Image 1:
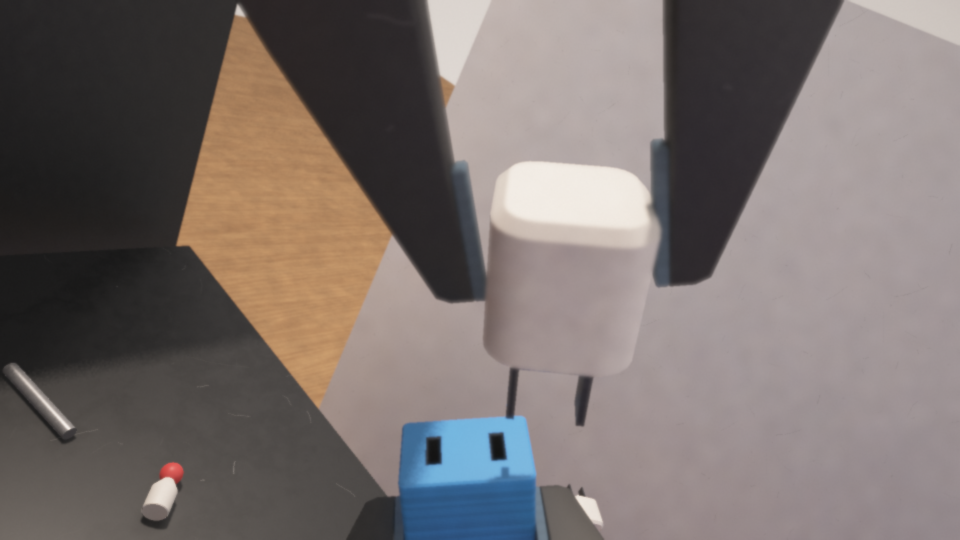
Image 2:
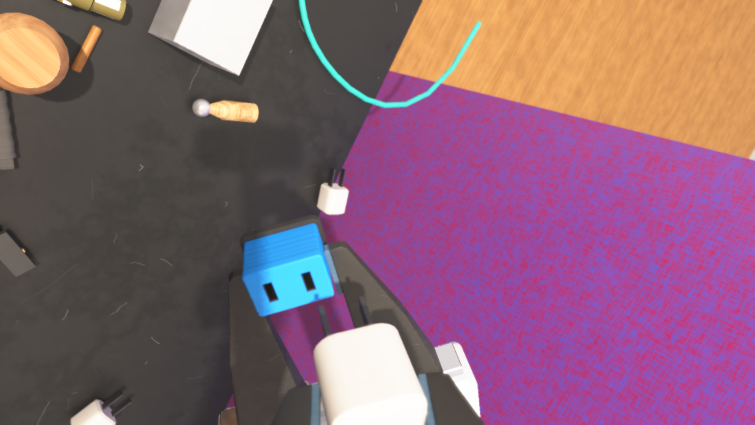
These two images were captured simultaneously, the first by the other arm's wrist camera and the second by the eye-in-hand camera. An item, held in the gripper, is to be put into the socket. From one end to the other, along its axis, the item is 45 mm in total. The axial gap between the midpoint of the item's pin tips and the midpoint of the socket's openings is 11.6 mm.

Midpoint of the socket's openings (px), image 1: (465, 448)
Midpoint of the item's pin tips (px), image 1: (544, 411)
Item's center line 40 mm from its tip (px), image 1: (571, 220)
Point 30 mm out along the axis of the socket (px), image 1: (458, 319)
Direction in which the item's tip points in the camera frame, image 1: [-0.05, 0.84, 0.54]
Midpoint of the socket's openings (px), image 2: (289, 287)
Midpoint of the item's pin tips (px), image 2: (341, 307)
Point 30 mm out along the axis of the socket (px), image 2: (294, 355)
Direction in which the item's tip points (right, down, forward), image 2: [-0.28, -0.56, 0.78]
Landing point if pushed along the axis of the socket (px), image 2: (337, 284)
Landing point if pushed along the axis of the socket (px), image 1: (543, 458)
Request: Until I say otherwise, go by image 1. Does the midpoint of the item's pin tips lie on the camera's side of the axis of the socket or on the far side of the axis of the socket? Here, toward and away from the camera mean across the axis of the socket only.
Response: Camera's side
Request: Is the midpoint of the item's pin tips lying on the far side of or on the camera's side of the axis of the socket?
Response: Camera's side
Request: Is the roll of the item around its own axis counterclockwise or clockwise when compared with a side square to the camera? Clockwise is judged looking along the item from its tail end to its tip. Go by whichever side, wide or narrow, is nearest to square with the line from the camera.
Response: Counterclockwise
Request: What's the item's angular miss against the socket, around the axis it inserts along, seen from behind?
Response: 9 degrees clockwise
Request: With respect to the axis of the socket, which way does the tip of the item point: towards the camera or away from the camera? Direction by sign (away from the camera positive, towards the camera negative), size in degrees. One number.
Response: 5
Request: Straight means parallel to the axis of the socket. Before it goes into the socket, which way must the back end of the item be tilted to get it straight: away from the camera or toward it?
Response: The back end must be tilted 5° away from the camera.
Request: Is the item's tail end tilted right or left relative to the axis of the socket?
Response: Right
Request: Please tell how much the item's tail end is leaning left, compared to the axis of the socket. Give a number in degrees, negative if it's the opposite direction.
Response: -5
